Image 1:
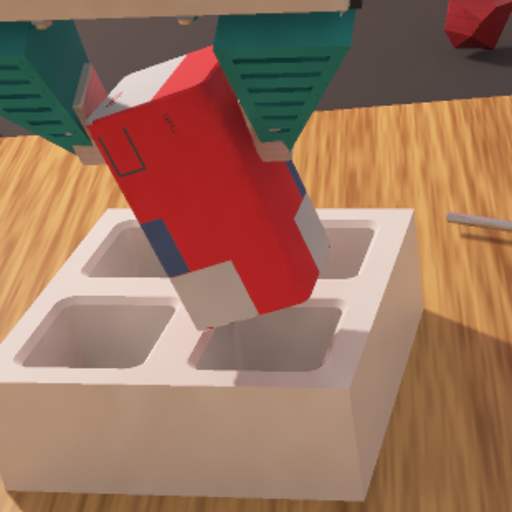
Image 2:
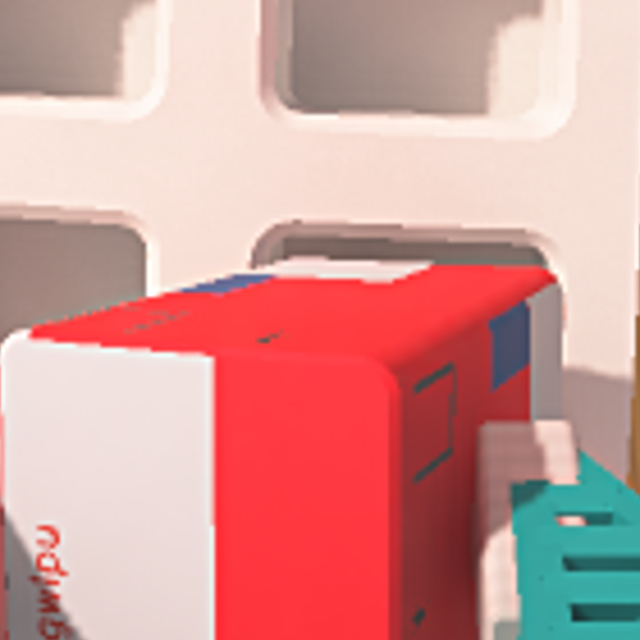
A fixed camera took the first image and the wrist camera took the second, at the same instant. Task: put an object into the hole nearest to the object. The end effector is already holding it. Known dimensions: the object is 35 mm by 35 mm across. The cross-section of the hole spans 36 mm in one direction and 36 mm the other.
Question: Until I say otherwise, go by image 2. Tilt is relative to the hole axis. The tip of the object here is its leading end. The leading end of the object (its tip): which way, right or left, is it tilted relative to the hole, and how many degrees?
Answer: Right, 17°
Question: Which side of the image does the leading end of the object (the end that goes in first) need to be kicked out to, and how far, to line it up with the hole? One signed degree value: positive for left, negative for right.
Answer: 17°
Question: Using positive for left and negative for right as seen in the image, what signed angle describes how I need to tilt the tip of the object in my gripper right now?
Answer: 17°
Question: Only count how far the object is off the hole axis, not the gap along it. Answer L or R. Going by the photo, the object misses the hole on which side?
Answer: R
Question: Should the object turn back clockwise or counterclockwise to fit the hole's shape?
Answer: clockwise
